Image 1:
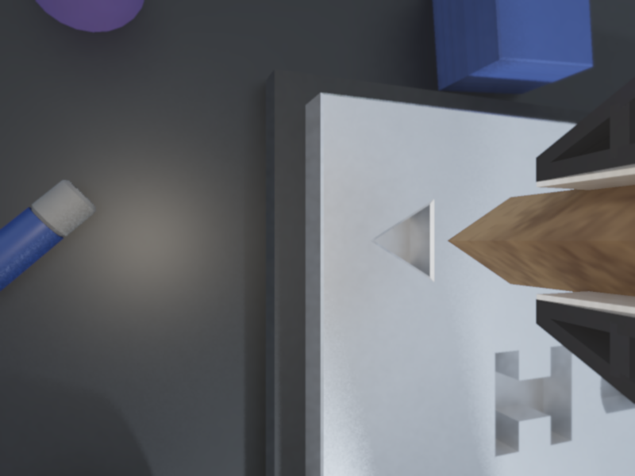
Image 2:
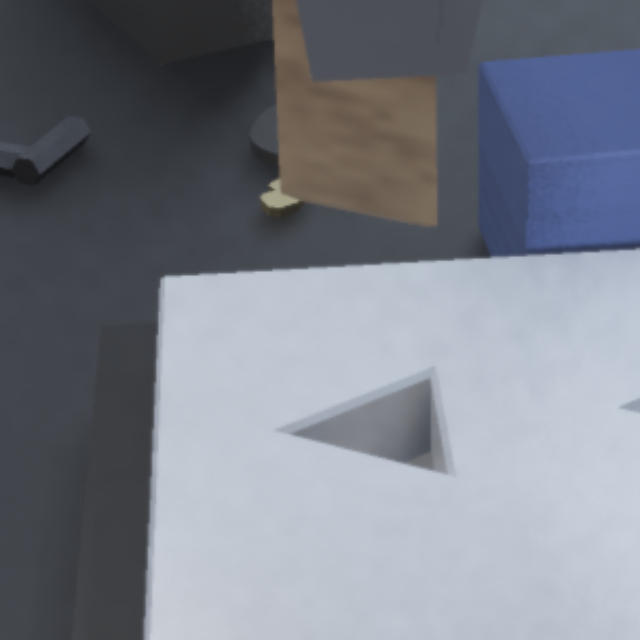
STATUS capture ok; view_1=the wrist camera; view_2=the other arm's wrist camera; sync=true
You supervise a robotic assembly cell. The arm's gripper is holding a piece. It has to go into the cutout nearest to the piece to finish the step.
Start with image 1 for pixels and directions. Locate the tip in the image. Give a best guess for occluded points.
(486, 240)

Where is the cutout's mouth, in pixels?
(413, 240)

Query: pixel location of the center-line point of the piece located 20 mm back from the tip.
(555, 240)

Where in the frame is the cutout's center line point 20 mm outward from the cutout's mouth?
(453, 240)

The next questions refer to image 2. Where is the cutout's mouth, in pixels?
(388, 422)

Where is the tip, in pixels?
(379, 196)

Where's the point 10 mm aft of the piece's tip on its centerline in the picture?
(378, 123)

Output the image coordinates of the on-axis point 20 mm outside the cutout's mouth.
(385, 289)

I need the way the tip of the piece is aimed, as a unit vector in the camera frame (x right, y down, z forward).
[0.01, 0.93, 0.37]

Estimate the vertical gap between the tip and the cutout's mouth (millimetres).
33.3

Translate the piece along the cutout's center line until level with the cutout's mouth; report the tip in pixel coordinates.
(384, 423)

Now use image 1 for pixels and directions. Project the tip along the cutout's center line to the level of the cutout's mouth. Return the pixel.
(412, 240)

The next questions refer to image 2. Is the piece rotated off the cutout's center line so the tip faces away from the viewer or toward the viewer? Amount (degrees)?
0°
